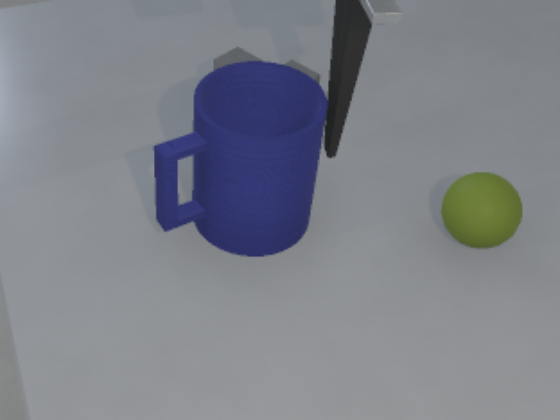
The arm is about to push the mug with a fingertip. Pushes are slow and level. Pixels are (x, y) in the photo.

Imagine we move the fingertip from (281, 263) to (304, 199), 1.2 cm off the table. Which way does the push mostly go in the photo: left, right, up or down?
up

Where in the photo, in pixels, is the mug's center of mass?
(246, 170)

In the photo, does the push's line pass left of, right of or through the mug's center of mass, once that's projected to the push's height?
Right of it

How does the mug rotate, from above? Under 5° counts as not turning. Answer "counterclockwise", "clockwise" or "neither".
counterclockwise
